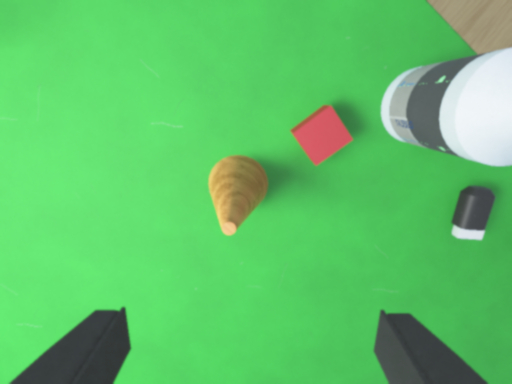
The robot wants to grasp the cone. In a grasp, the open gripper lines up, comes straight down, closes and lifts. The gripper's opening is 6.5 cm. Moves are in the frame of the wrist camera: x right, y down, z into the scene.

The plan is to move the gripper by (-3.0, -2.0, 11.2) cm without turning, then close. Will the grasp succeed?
Yes.

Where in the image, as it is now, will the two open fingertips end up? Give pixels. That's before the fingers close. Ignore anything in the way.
(157, 216) and (258, 218)

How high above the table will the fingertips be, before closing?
8.0 cm
